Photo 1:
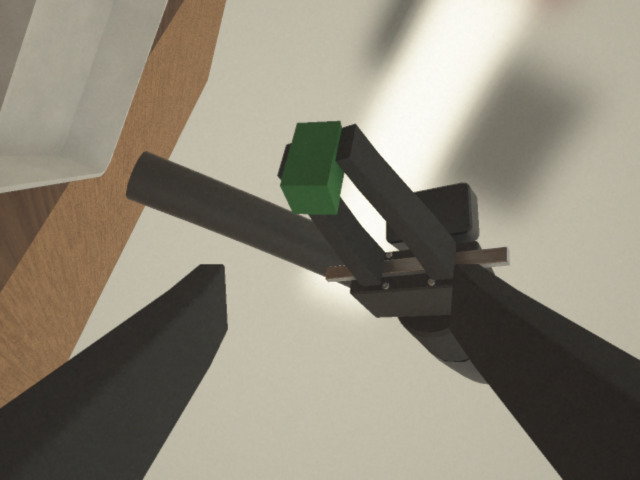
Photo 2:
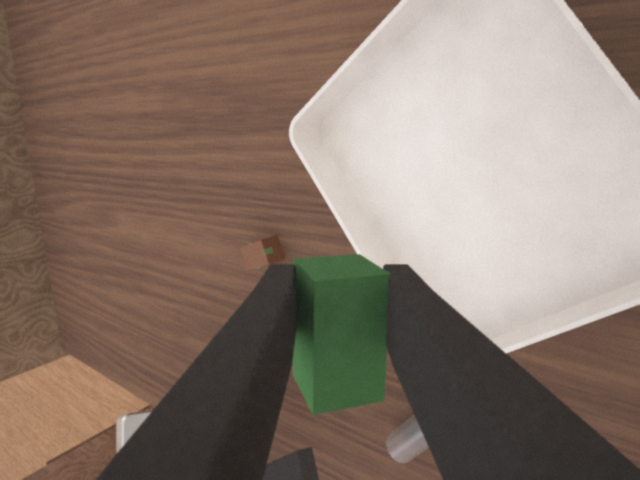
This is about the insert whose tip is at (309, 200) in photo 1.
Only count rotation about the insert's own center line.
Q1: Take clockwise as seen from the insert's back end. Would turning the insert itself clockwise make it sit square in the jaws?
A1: Yes
